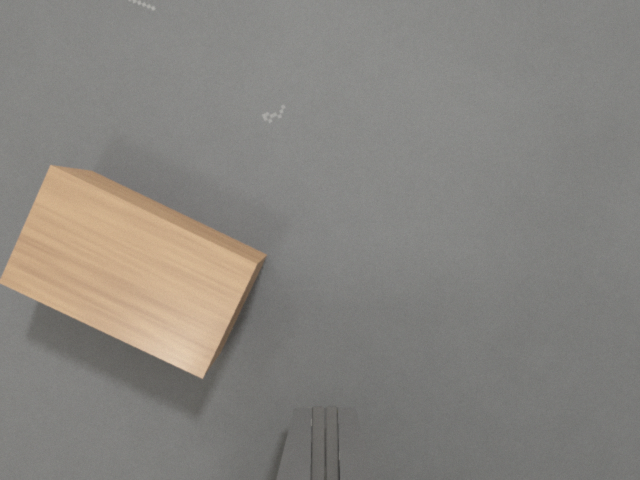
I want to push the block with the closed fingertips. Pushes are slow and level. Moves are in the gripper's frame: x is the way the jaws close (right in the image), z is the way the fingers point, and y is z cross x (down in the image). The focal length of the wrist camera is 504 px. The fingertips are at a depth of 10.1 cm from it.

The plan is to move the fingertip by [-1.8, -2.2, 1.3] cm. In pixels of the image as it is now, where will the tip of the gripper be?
[231, 291]

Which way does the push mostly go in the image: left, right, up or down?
up

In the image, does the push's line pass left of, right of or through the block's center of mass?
Right of it

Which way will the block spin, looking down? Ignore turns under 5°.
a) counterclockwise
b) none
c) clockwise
a

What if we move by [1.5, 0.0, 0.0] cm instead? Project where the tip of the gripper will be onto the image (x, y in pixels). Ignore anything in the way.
[397, 416]
